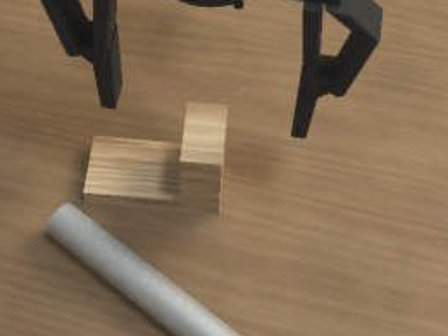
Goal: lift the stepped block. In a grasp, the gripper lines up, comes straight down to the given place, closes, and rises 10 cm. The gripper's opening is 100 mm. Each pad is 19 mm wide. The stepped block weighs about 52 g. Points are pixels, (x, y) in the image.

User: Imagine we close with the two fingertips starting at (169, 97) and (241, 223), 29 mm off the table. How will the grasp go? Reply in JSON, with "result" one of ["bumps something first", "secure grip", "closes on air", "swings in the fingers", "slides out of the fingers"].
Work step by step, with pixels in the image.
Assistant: Way in: clear.
The fingers overlap it by 28 mm from their tips.
Width at the pads: 47 mm
Once gripped, the pads press on it head-on.
Weight: about 52 g
Center of mass: (179, 164), 14 mm horizontally from the middle of where it's gripped
The pads can hold that.
Answer: {"result": "secure grip"}
